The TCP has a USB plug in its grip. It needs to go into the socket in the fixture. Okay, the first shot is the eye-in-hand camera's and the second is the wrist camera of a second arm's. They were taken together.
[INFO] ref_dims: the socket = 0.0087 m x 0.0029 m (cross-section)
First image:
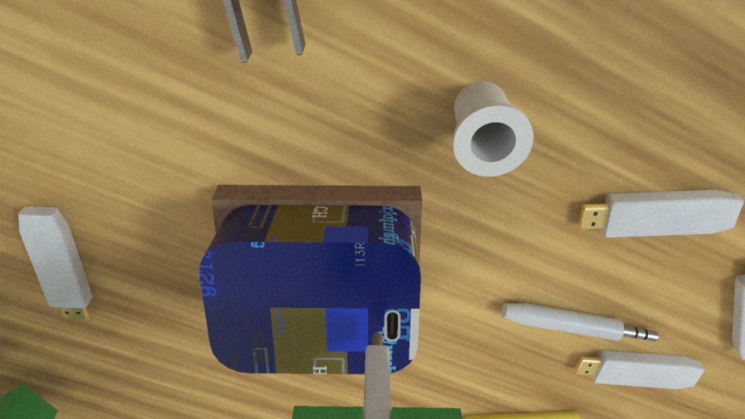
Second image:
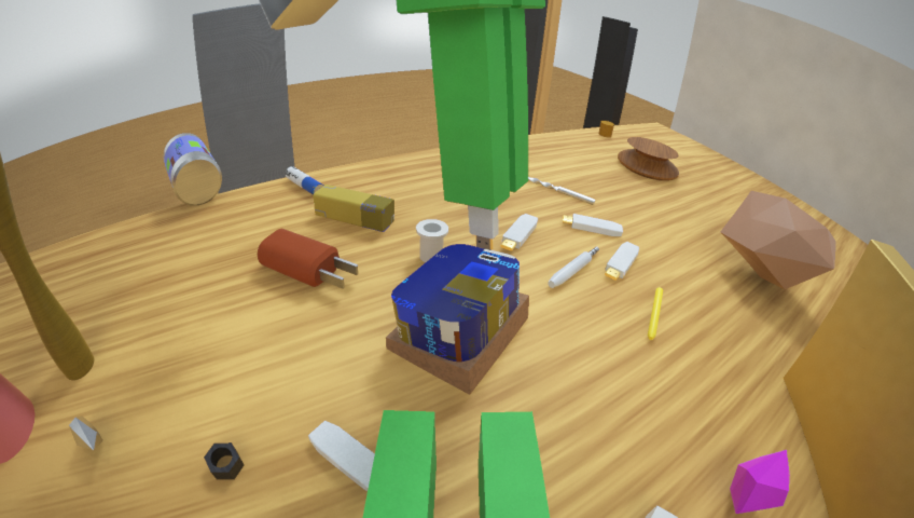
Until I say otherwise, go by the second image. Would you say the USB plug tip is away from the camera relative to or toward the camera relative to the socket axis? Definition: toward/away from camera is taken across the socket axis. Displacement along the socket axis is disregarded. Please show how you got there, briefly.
The second image: tip at (484, 247), socket at (488, 257)
The first image: tip at (377, 345), socket at (392, 326)
Let g be the gap along the axis, d the offset away from the second image's camera, and s the offset to the right in the second image
s ≈ -1.7 mm
In the second image it looks 4.6 mm out along the axis: 0.86 g + 0.52 d = 4.6
In the first image it looks -3.8 mm across the axis (right is positive): 0.89 d + 0.45 s = -3.8
Solving: g = 7.4 mm, d = -3.4 mm
Answer: toward

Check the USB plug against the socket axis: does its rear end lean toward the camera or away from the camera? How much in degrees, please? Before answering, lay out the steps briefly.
If it were straight, the USB plug would be seen about 60° from end-on
It's seen about 60° from end-on
Its rear end leans 60 - 60 = 0°
Answer: 0°
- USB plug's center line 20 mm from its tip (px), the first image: (377, 406)
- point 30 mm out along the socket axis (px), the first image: (395, 414)
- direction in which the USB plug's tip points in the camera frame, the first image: [0.01, -0.43, 0.90]
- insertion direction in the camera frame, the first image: [0.01, -0.43, 0.90]
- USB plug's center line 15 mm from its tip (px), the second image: (483, 217)
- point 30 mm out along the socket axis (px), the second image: (486, 198)
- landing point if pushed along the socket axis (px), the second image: (485, 261)
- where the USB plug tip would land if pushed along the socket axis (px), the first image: (377, 326)
